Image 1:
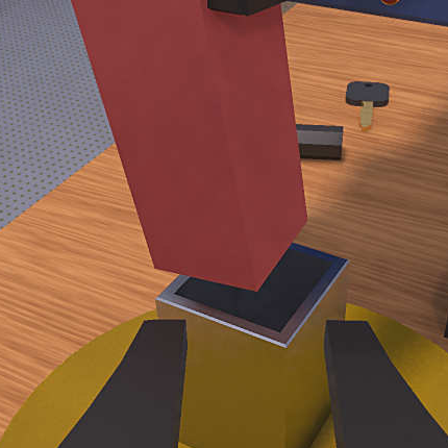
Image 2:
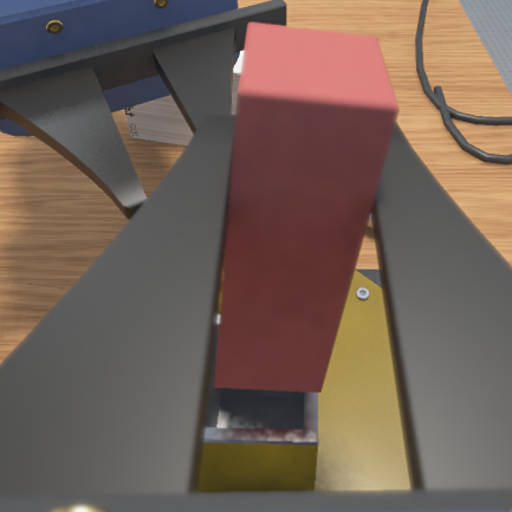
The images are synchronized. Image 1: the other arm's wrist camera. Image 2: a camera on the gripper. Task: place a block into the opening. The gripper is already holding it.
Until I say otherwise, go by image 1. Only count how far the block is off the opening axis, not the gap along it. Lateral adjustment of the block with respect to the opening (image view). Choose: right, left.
Right
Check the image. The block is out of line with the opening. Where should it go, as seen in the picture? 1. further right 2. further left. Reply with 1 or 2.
1
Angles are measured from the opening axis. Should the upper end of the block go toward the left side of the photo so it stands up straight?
No
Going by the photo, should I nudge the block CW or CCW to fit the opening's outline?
Nudge it 2° CW.
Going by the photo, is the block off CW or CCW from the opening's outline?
It's off 2° CCW.
